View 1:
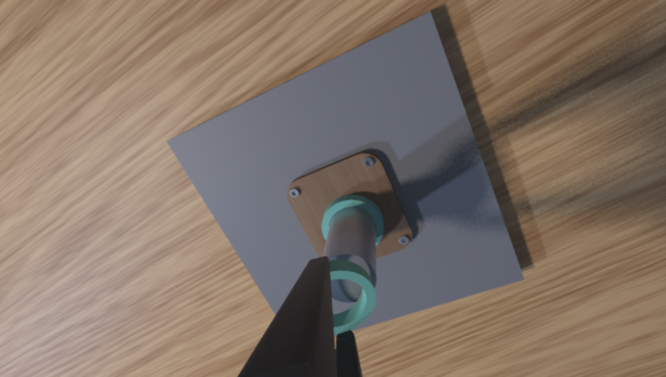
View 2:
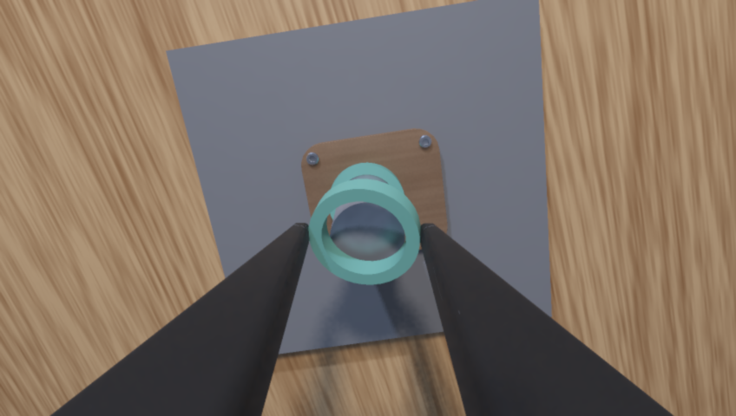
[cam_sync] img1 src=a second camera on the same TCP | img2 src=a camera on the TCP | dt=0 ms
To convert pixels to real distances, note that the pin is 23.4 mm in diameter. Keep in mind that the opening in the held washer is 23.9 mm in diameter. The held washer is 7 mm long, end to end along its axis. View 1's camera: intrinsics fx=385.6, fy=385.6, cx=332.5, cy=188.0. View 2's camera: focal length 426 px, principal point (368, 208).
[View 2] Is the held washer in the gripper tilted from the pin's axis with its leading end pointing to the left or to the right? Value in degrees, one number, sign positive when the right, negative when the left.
+9

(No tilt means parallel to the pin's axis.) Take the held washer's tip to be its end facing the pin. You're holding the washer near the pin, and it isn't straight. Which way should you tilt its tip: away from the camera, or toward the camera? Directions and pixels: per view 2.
away

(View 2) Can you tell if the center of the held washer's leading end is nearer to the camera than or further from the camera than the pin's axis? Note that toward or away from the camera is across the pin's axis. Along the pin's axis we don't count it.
nearer
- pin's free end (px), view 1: (347, 279)
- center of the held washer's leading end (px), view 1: (332, 291)
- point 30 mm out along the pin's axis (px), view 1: (342, 333)
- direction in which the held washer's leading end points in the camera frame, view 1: [-0.16, -0.45, 0.88]
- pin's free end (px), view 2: (367, 238)
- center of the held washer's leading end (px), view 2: (366, 227)
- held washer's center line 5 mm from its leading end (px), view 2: (364, 236)
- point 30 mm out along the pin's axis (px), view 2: (367, 279)
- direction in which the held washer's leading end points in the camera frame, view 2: [0.15, -0.47, 0.87]
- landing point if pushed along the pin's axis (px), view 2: (366, 221)
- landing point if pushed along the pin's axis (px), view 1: (334, 282)
